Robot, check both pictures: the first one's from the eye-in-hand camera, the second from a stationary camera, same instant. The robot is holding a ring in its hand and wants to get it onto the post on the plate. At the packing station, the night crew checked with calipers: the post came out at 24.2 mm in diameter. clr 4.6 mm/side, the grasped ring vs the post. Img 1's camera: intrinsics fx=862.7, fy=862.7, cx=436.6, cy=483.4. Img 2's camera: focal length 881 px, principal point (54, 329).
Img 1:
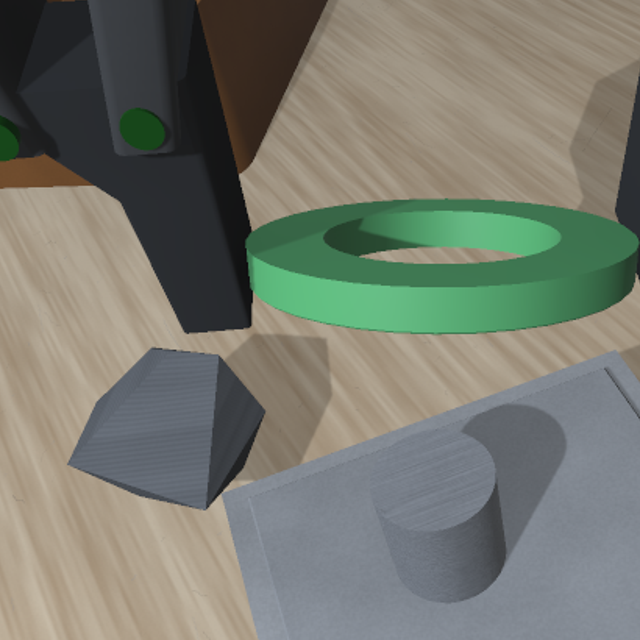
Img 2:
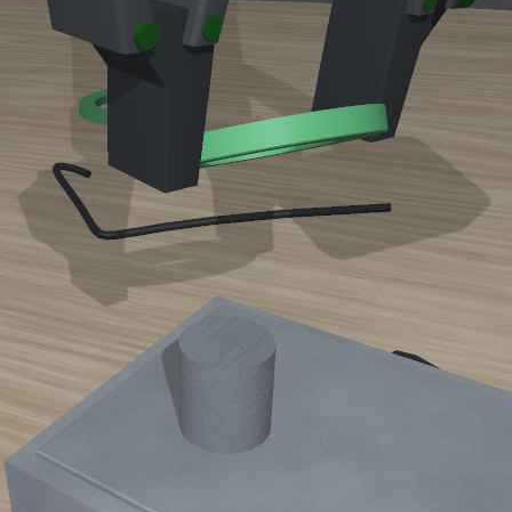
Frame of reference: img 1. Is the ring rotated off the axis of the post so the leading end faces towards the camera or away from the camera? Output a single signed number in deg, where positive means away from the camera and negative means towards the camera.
-24
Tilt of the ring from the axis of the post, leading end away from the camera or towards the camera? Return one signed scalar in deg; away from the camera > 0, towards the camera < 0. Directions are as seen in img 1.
-24
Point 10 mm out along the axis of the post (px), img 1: (424, 444)
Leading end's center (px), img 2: (260, 154)
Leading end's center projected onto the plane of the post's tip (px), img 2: (252, 331)
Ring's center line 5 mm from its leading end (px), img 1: (442, 239)
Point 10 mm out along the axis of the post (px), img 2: (227, 308)
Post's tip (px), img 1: (432, 478)
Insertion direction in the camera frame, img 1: [0.14, 0.59, 0.79]
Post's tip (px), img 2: (227, 341)
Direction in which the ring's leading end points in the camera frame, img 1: [0.00, 0.88, 0.48]
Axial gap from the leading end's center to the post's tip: 4.80 cm
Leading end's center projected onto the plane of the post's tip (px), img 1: (475, 474)
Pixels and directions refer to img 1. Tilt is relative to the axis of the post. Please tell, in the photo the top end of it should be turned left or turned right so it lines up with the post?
left
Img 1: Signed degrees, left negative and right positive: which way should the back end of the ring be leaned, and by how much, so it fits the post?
-10°
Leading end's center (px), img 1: (442, 274)
